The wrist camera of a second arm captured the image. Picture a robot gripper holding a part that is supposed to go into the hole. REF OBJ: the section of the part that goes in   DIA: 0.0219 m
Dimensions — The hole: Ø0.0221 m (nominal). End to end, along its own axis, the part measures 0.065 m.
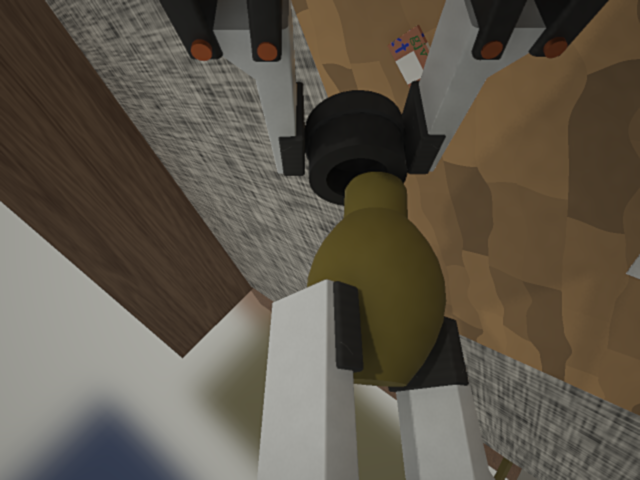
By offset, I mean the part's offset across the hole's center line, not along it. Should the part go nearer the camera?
Yes
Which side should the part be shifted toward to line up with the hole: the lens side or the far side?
the lens side
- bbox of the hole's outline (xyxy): [326, 158, 389, 197]
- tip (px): (375, 188)
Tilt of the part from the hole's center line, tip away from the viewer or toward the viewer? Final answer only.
toward
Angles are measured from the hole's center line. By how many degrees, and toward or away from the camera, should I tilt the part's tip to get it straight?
1.6 degrees, away from the camera.
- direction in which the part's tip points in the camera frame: [0.08, -0.89, 0.44]
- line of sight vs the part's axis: 55.9°
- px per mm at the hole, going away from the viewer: 1.7
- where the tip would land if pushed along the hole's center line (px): (375, 185)
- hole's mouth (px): (357, 179)
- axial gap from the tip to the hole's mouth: 1.2 mm
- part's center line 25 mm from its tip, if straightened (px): (382, 250)
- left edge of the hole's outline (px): (326, 182)
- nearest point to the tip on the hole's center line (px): (357, 181)
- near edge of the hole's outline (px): (354, 158)
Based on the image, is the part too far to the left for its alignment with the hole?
No
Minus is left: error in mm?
6.1 mm
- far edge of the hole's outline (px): (359, 196)
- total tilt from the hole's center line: 6.1°
